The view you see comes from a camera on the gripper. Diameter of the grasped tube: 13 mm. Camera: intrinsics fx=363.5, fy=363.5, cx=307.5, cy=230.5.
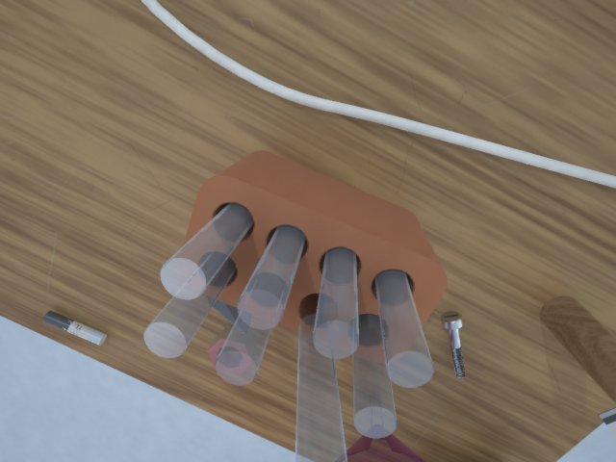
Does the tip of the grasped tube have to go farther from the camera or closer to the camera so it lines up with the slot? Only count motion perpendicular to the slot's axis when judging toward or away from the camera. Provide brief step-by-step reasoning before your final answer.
Tip at (314, 326), slot at (318, 310)
Gap along the axis ≈ 3.3 mm
Pushed straight in, it lands at (315, 321)
Its miss has a component of 11.3 px farther from the camera
Scale that way ≈ 2.01 px/mm
Offset = 11.3 / 2.01 = 5.6 mm
=> closer
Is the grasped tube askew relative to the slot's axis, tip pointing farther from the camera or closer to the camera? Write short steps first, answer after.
Tip at (314, 326)
50 mm back along its center line: (319, 420)
If it were straight, that would be at (298, 431)
The difference has a component of 12.4 px closer to the camera
At about 2.58 px/mm, that's 12.4 / 2.58 = 4.8 mm
Its back end leans asin(4.8 / 50) = 6° that way, so its tip points farther from the camera
=> farther
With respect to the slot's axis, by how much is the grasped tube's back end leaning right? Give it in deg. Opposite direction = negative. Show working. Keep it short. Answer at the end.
Tip at (314, 326)
50 mm back along its center line: (319, 420)
If it were straight, that would be at (298, 431)
The difference has a component of 18.7 px right
At about 3.53 px/mm, that's 18.7 / 3.53 = 5.3 mm
Its back end leans asin(5.3 / 50) = 6° that way, so its tip points left
=> +6
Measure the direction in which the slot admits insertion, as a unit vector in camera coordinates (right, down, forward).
[0.11, -0.36, 0.93]
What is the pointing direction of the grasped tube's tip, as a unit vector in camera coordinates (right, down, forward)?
[-0.01, -0.28, 0.96]
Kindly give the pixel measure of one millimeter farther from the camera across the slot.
2.0
